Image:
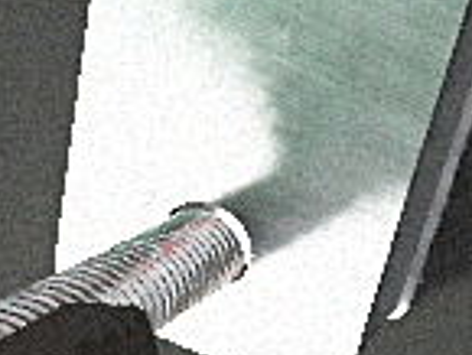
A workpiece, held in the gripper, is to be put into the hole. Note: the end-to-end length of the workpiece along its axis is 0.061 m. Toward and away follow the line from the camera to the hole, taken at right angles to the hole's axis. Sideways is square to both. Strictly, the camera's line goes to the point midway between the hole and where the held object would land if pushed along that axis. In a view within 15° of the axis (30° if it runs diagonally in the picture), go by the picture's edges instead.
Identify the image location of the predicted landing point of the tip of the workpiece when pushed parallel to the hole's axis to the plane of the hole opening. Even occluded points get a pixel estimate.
(211, 244)

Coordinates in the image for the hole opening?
(207, 244)

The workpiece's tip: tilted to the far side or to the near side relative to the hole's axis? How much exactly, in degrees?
1° to the near side

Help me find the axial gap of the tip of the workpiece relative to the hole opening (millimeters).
1.6

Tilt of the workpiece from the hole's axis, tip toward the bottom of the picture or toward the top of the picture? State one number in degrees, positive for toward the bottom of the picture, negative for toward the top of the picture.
1

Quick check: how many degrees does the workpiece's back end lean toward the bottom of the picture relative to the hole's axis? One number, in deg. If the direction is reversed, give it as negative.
-1

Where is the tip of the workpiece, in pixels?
(206, 247)

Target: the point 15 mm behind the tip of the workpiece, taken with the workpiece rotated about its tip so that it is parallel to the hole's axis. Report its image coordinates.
(152, 280)

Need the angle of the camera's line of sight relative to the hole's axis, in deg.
33
